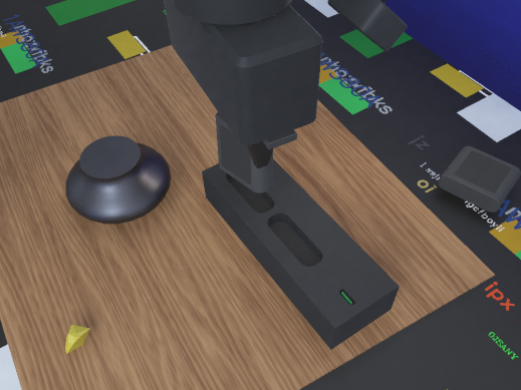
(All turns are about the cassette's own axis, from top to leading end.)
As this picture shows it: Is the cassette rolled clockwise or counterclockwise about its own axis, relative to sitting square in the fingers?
counterclockwise

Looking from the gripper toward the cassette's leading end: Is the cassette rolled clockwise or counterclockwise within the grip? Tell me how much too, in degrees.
13 degrees counterclockwise

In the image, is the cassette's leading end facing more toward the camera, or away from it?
away
